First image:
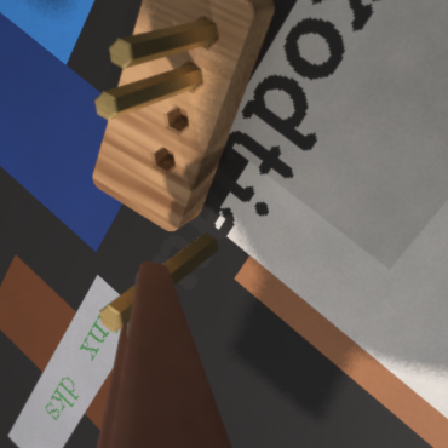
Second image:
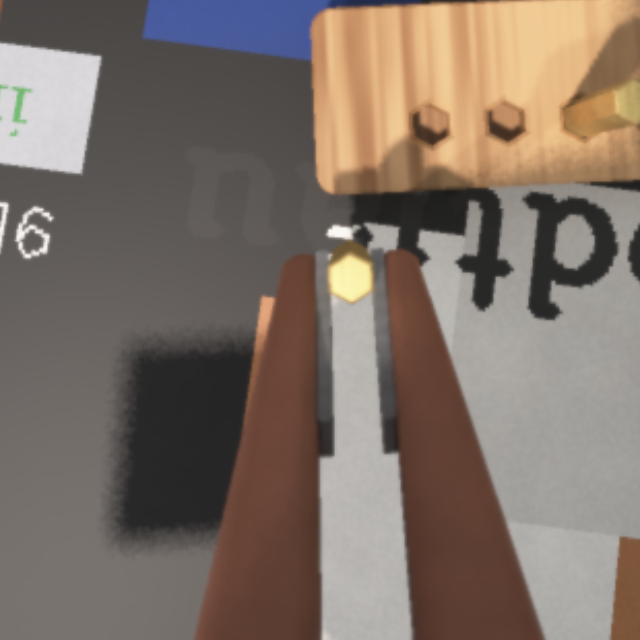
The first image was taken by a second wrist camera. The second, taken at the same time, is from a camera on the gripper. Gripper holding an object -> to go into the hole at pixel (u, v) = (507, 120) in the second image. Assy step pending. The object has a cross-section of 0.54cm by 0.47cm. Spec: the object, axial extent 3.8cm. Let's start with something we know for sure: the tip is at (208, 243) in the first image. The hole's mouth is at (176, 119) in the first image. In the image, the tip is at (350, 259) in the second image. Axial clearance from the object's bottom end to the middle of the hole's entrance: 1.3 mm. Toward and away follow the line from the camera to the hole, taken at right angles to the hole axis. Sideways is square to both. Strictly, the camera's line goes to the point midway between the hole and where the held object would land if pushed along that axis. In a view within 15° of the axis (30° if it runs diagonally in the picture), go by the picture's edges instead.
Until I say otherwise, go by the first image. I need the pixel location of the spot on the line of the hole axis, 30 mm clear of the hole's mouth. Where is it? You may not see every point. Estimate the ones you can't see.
(95, 153)

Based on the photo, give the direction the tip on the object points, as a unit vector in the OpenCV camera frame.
[0.53, -0.23, 0.82]

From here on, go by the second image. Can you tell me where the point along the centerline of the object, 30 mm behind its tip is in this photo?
(350, 273)

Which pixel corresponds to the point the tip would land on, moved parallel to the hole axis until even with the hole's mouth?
(350, 259)

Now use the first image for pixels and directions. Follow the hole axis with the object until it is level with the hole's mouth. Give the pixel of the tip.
(211, 241)

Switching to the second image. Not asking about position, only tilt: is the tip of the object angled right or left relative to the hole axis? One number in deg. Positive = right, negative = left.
1

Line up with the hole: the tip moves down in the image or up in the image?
Up

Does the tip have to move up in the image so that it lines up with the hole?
Yes

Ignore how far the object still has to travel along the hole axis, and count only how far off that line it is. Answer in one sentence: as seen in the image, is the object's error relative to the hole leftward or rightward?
Its error is leftward.

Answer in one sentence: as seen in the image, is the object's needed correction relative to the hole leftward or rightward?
Its needed correction is rightward.
